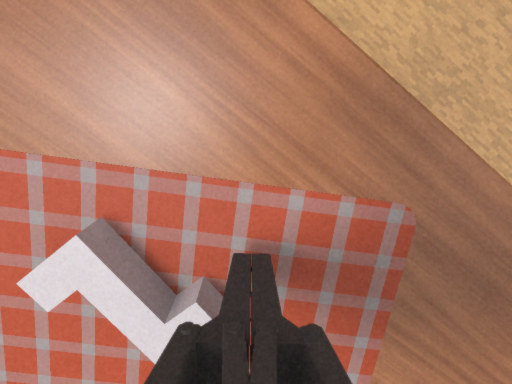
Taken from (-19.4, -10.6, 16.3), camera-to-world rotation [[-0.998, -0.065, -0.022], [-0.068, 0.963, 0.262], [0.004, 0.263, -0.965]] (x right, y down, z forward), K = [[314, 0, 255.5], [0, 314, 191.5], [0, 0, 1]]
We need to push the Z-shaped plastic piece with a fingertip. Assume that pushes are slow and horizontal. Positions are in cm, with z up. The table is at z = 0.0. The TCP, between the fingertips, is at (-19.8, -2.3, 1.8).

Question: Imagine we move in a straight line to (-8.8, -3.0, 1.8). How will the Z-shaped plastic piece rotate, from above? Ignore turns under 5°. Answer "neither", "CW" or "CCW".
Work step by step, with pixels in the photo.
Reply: The push goes from (251, 274) to (33, 247).
In the photo, it goes mostly left.
The center of mass is at (131, 292). Projected to the push's height, it's at (127, 298).
The push's line passes above the center of mass.
Pushing left, above the center of mass, turns it counterclockwise.
Answer: CCW

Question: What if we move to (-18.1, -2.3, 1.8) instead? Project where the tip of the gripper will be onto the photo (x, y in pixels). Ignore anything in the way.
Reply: (218, 272)

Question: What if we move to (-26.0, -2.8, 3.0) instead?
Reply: (381, 284)

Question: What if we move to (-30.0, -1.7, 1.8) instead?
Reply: (444, 295)

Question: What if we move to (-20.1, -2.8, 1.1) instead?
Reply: (257, 258)

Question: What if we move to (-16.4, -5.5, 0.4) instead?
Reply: (191, 201)
